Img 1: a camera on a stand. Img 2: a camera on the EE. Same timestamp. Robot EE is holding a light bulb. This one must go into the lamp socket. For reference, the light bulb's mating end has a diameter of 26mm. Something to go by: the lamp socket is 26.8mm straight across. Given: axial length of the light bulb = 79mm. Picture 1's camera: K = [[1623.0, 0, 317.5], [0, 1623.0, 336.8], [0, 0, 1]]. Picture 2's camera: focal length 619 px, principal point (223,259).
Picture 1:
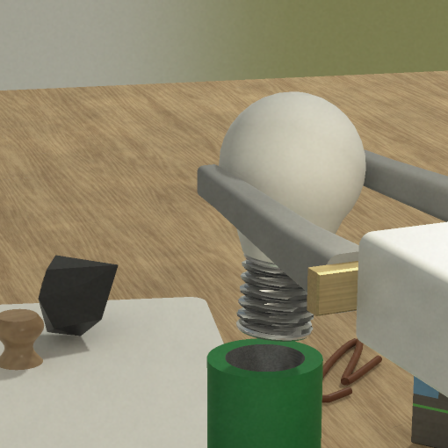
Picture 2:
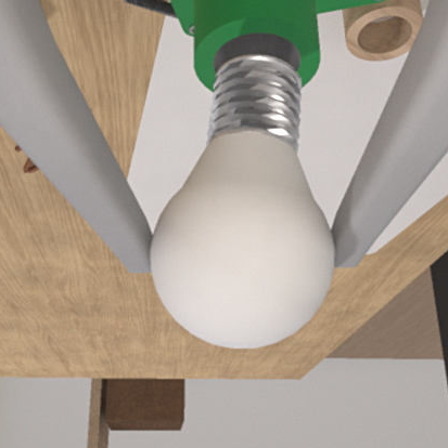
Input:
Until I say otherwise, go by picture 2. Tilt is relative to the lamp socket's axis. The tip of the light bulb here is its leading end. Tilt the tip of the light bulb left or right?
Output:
Left
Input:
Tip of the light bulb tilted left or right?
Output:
Right
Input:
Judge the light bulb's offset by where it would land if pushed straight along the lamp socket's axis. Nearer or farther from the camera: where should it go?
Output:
farther
